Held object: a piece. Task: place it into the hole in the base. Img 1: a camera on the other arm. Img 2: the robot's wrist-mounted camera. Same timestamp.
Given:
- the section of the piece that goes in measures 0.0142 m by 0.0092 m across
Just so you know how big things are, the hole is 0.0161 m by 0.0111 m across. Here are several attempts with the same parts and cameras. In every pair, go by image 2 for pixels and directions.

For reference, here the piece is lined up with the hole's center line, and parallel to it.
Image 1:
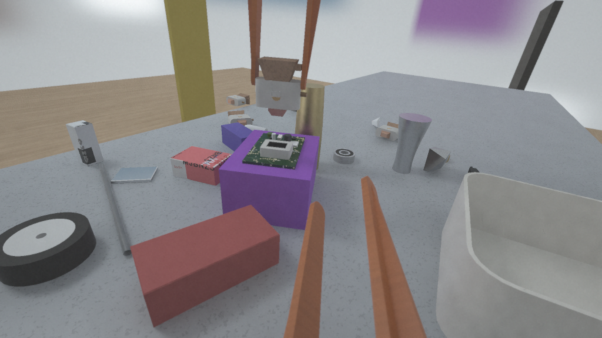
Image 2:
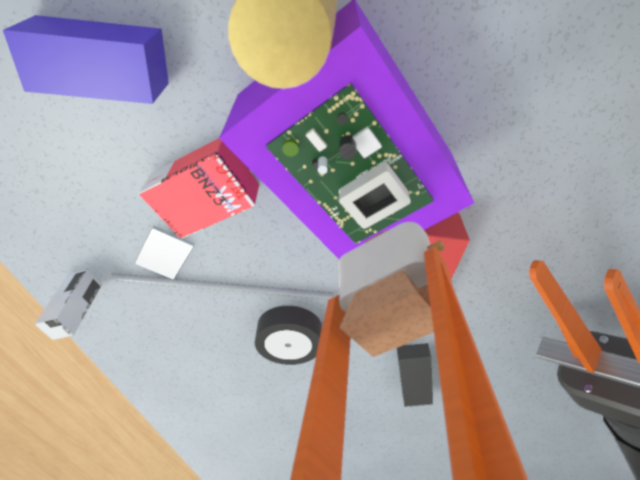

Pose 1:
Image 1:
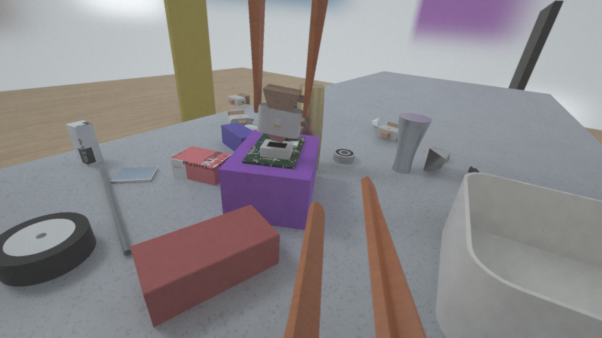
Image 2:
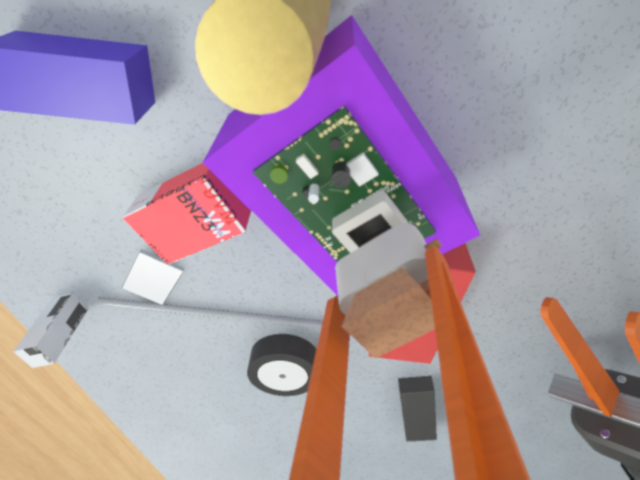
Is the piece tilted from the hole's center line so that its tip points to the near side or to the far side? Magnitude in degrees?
Far side, 2.4°
